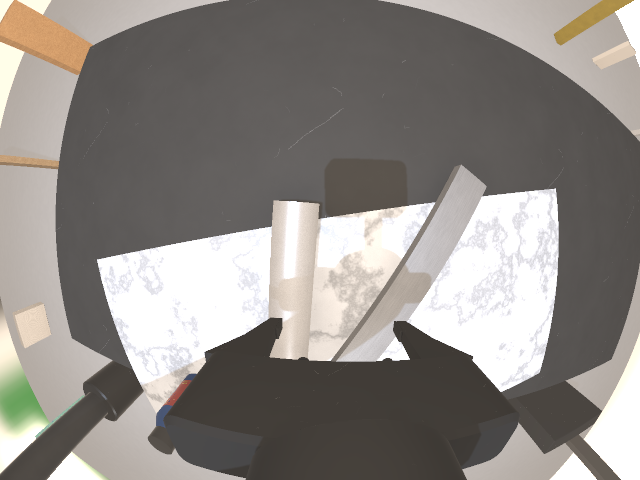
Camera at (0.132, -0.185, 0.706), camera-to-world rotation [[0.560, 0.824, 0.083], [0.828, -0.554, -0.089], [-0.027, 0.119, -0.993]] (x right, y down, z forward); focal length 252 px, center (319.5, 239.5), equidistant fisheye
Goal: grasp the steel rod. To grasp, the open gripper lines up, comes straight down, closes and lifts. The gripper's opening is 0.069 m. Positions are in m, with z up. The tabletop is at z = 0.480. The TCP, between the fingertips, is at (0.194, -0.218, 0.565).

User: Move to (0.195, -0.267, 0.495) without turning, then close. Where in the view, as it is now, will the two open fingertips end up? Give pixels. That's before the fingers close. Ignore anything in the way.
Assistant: (254, 315) and (328, 320)

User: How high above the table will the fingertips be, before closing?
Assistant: 0.015 m

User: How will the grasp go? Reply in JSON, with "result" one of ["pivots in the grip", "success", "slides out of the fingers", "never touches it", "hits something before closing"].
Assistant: {"result": "pivots in the grip"}
